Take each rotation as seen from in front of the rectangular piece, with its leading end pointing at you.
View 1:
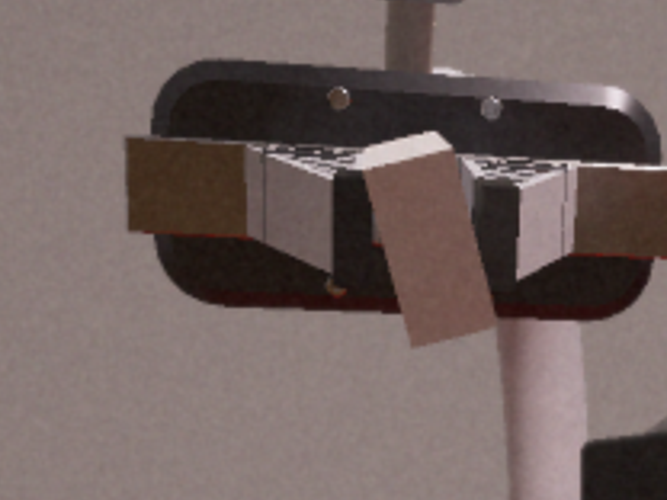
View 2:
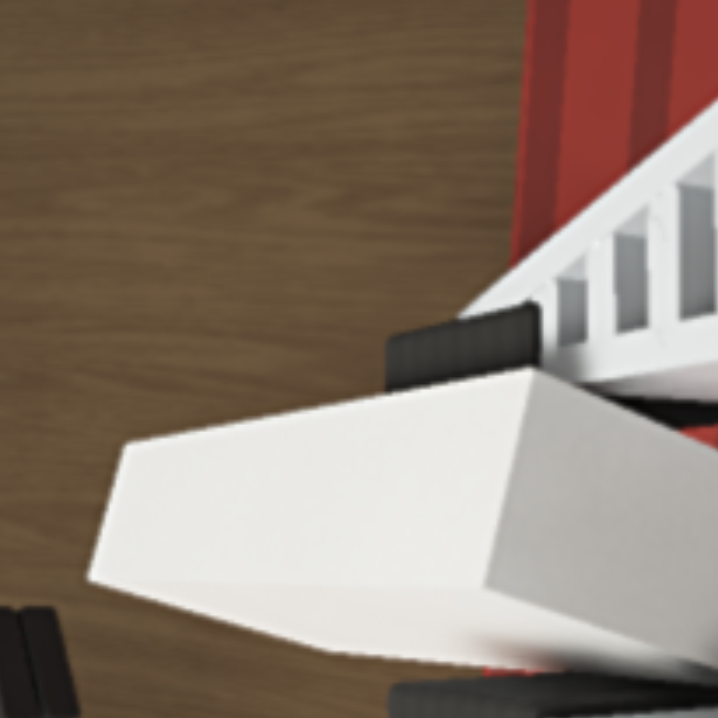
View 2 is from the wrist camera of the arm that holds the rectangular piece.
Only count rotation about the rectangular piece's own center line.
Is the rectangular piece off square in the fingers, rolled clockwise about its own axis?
No
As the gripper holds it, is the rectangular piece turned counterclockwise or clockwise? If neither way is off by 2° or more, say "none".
Counterclockwise
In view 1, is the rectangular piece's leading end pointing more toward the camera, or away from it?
Toward
